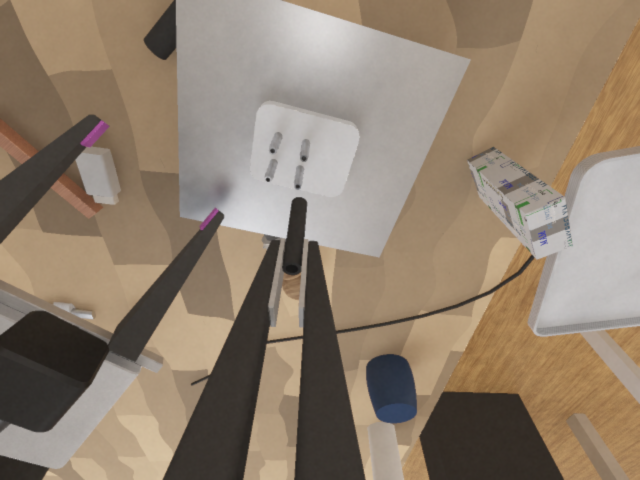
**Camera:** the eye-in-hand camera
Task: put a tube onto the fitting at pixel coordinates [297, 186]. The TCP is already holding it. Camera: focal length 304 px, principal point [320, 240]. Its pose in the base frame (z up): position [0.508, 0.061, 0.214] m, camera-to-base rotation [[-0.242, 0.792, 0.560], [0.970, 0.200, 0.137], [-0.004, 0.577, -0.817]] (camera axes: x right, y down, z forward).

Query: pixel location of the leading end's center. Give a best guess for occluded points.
[299, 202]
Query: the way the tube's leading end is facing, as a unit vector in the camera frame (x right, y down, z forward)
[0.02, -0.70, 0.72]
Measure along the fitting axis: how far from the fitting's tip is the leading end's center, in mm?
6.7 mm
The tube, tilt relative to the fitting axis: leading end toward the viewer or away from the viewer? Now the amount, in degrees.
9° toward
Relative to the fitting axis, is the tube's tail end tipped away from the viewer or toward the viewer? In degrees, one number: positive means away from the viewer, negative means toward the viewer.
+9
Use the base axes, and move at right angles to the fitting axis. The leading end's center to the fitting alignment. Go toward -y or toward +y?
-y
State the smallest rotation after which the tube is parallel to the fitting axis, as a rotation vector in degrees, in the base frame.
[1, -9, 0]
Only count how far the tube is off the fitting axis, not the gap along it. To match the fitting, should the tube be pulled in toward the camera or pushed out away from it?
Pulled in
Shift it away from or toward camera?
Toward
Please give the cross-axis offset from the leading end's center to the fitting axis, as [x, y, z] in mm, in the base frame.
[-5.2, -2.5, 0.0]
